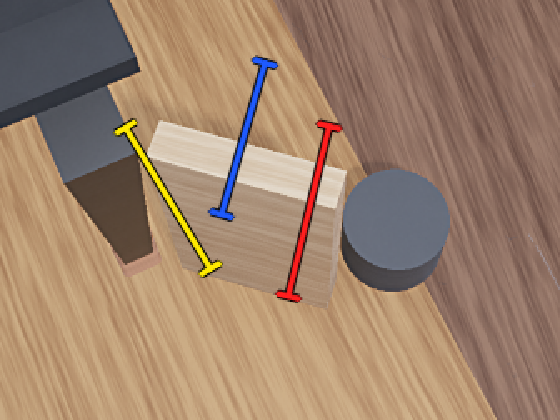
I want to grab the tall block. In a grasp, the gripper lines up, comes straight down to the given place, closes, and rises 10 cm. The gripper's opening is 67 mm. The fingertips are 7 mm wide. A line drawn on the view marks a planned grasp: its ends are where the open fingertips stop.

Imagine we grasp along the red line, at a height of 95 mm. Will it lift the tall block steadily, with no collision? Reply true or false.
true
